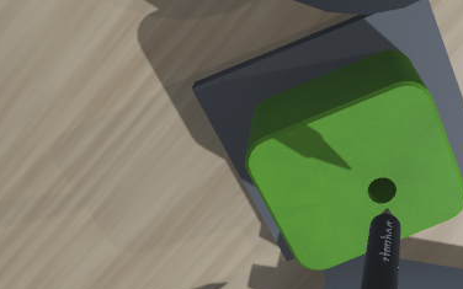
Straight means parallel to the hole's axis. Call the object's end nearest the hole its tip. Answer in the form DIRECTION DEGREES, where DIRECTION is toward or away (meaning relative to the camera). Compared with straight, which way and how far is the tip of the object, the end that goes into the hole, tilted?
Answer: away 6
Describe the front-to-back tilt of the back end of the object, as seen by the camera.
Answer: Leaning toward the camera
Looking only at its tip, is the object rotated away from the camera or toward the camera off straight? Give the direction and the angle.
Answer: Away from the camera, 6°
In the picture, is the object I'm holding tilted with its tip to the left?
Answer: No
